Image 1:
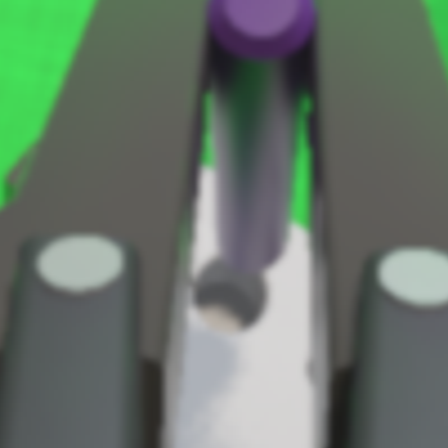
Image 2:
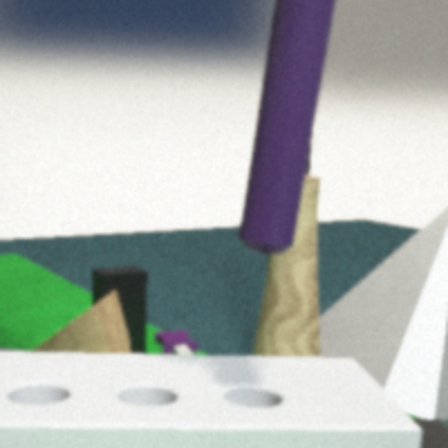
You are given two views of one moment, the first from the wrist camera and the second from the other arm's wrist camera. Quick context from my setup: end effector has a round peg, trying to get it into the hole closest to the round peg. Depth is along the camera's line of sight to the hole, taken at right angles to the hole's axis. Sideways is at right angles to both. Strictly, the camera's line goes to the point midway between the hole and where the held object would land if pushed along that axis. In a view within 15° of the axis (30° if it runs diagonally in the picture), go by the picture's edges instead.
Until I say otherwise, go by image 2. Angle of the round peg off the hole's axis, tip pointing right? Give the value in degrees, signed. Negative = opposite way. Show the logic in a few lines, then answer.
Tip at (263, 250)
30 mm back along its center line: (297, 51)
If it were straight, that would be at (279, 47)
The difference has a component of 18.5 px right
At about 6.84 px/mm, that's 18.5 / 6.84 = 2.7 mm
Its tail end leans asin(2.7 / 30) = 5° that way, so its tip points left
=> -5
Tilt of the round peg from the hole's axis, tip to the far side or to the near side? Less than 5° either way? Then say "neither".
neither
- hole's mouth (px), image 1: (230, 293)
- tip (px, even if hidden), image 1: (252, 238)
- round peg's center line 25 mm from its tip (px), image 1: (255, 160)
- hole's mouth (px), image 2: (252, 395)
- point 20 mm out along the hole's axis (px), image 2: (261, 276)
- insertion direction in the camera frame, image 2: [-0.05, 0.97, 0.24]
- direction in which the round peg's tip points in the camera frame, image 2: [-0.14, 0.97, 0.20]
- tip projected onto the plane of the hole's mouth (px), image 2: (253, 395)
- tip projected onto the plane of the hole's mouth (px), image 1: (230, 292)
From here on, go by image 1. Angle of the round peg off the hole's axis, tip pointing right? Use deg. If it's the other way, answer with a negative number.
6
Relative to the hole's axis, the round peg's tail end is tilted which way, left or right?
left
